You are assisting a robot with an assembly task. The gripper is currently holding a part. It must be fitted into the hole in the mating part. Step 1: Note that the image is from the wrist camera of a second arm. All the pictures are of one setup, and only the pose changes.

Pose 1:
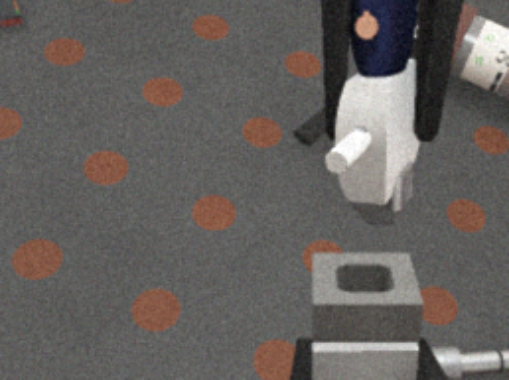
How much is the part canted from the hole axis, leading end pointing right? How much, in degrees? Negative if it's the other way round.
3

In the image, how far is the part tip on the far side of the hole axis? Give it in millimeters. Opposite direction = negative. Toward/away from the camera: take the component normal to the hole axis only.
3
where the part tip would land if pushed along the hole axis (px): (378, 270)
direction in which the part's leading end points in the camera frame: [0.04, 0.87, 0.50]

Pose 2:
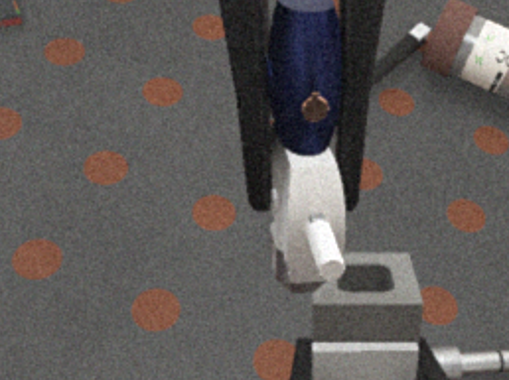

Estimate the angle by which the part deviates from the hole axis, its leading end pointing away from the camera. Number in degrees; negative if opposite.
6

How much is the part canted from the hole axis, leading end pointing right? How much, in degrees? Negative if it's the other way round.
-1

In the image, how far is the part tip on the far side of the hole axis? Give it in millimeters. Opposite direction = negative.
-9
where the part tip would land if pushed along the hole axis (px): (301, 303)
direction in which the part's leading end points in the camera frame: [-0.03, 0.81, 0.59]

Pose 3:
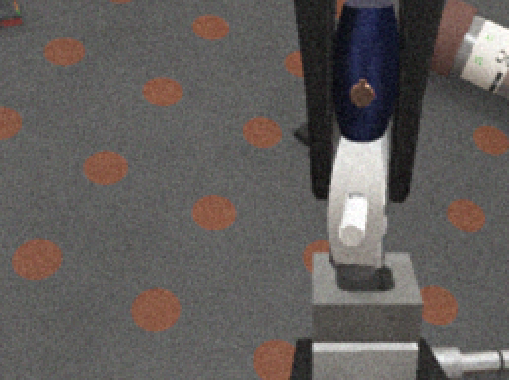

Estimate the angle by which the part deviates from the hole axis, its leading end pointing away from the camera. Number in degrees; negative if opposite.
0

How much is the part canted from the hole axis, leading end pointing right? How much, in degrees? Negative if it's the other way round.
0

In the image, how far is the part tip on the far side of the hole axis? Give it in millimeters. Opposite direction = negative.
-2
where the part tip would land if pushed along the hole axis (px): (356, 283)
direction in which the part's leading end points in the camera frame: [-0.01, 0.87, 0.50]

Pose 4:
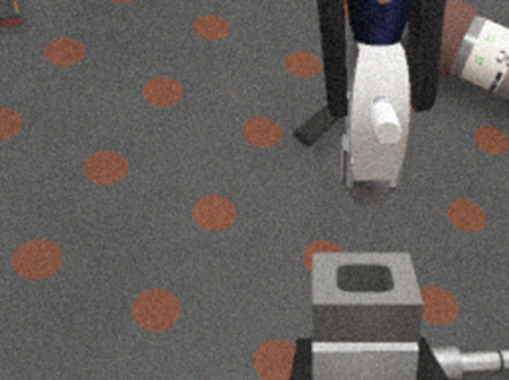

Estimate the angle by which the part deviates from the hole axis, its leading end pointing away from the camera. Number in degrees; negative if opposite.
0

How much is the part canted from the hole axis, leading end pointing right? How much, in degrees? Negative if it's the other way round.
0

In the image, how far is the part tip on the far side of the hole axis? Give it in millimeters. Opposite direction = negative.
0
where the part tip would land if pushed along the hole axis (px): (364, 276)
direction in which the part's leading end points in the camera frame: [-0.01, 0.87, 0.50]

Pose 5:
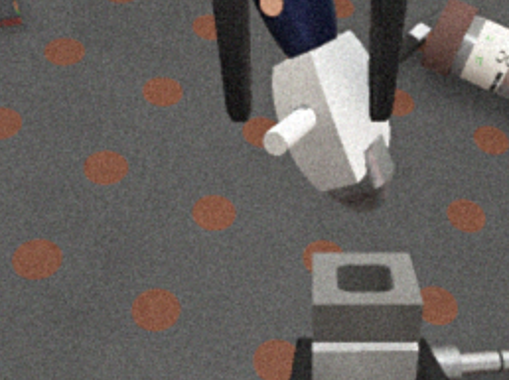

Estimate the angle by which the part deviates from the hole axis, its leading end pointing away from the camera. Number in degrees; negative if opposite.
-5

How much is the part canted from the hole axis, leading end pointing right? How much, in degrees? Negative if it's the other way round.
22

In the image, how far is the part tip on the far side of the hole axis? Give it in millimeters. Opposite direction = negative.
-5
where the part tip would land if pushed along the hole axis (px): (366, 291)
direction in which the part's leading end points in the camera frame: [0.36, 0.86, 0.37]
